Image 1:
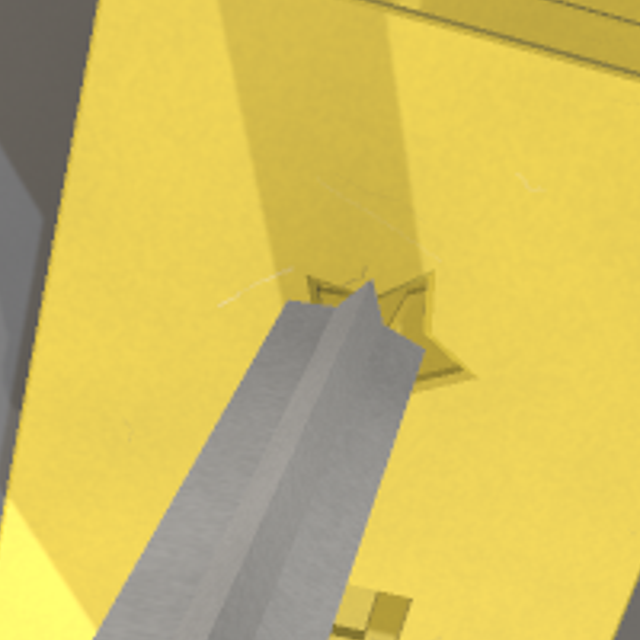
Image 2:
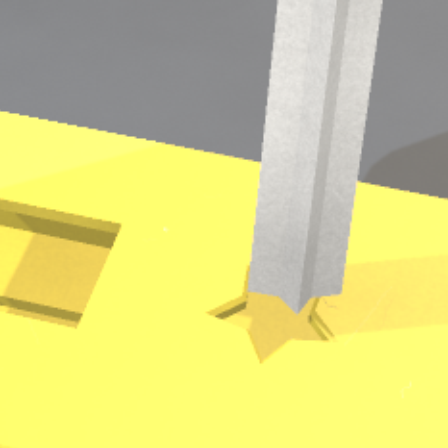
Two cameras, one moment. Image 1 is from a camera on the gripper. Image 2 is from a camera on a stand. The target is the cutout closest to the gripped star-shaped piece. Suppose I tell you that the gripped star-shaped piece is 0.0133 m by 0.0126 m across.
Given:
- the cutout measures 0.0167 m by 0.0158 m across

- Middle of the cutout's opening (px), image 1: (375, 352)
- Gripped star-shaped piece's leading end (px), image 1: (349, 344)
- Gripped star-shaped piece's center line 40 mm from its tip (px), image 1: (245, 577)
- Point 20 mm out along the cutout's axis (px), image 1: (371, 457)
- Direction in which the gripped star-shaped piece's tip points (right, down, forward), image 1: [0.14, -0.42, 0.90]
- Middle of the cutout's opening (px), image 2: (275, 311)
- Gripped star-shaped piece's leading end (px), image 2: (293, 283)
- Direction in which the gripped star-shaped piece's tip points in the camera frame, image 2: [-0.08, 0.89, 0.44]
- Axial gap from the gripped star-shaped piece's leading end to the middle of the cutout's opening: 3 mm
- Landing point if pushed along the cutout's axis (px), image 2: (291, 299)
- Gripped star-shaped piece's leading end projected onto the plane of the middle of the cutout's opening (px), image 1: (350, 329)
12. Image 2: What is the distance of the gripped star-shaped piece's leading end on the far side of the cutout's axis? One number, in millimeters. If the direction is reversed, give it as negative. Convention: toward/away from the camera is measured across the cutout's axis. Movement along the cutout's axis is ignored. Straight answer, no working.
3
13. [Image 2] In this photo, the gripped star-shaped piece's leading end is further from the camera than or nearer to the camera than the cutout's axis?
Further
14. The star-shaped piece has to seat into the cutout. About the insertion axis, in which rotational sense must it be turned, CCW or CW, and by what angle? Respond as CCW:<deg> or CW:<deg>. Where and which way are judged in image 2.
CW:15
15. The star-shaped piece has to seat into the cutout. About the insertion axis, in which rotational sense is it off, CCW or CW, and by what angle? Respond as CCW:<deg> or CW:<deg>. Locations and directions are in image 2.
CCW:15
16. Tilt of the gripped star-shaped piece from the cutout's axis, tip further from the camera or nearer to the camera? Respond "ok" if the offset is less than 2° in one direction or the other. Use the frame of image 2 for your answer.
Nearer
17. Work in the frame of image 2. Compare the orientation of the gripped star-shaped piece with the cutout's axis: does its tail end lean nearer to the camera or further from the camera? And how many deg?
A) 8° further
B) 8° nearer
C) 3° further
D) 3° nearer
A
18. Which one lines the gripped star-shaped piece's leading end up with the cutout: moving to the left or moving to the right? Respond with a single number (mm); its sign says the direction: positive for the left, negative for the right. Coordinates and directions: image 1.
-2
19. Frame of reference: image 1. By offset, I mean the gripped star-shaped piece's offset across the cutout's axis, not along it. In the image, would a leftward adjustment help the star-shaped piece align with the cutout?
No
